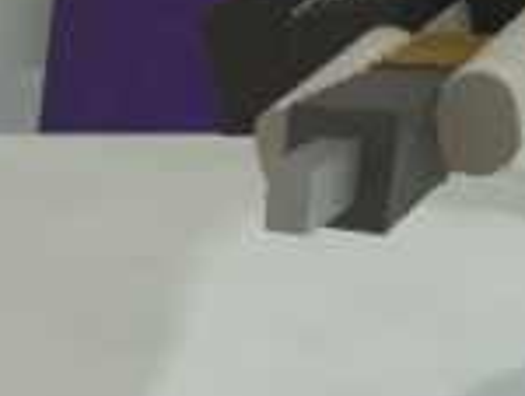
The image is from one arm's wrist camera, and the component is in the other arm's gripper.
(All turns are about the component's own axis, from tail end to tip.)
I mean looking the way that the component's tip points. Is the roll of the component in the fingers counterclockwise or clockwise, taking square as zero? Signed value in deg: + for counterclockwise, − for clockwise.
14.5
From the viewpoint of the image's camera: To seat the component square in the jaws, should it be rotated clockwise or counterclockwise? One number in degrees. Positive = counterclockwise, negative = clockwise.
14.5
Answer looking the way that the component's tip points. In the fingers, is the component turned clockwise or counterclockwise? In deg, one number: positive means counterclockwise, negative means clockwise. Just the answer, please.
14.5
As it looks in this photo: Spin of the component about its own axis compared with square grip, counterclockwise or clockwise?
clockwise
